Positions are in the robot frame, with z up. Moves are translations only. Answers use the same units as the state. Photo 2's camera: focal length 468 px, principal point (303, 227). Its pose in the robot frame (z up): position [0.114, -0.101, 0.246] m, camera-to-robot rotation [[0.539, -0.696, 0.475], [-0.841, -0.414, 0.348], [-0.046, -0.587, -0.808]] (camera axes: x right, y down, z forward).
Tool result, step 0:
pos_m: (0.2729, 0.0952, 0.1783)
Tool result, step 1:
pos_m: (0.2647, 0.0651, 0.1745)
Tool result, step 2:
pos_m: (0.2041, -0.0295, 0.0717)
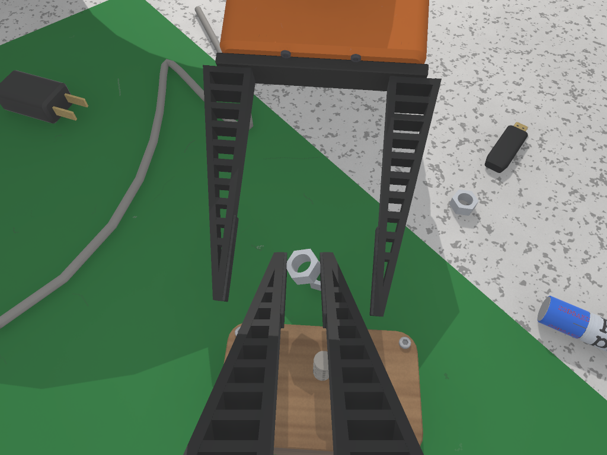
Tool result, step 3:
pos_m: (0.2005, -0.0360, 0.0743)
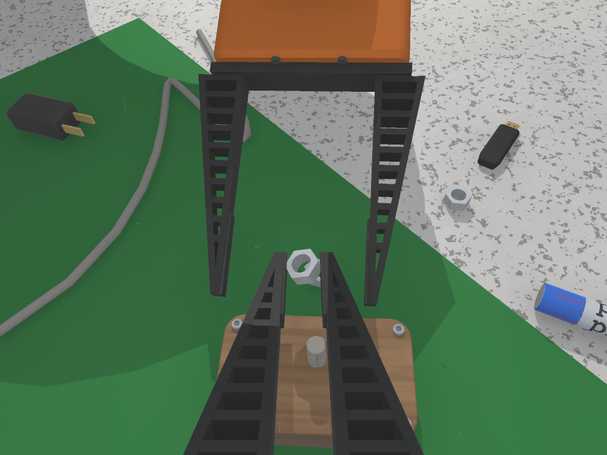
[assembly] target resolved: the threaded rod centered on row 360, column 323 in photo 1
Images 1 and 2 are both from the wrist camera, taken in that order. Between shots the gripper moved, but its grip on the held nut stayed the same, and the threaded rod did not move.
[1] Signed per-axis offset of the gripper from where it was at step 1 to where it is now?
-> (-0.0642, -0.1011, -0.1002)
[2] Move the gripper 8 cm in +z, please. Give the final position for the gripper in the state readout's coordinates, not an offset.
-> (0.2005, -0.0360, 0.1543)
